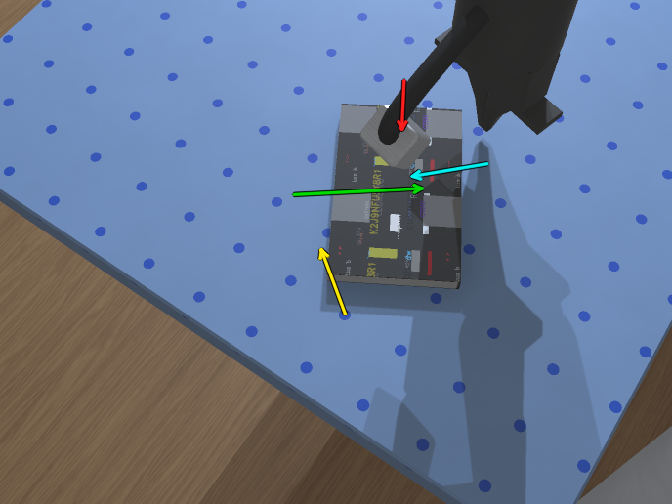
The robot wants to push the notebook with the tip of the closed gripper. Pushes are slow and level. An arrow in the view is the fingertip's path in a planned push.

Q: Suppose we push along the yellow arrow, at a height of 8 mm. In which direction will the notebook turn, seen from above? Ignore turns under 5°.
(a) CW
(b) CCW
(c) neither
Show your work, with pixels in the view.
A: The push goes from (345, 313) to (321, 249).
In the view, it goes mostly up.
The center of mass is at (397, 191).
The push's line passes left of the center of mass.
Pushing up, left of the center of mass, turns it clockwise.
Answer: a
